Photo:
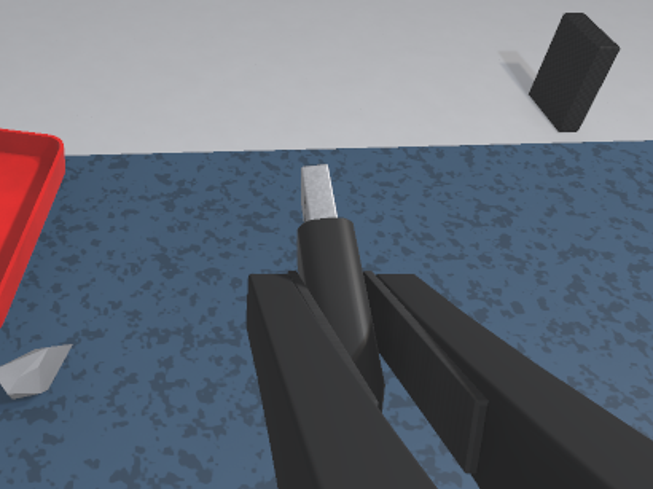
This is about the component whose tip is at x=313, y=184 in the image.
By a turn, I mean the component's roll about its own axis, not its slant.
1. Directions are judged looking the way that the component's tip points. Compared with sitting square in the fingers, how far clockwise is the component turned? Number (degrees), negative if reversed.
-11

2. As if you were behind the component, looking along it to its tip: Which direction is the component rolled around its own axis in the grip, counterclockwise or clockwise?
counterclockwise

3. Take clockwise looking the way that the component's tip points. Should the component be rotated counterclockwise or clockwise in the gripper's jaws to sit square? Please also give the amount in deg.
11 degrees clockwise
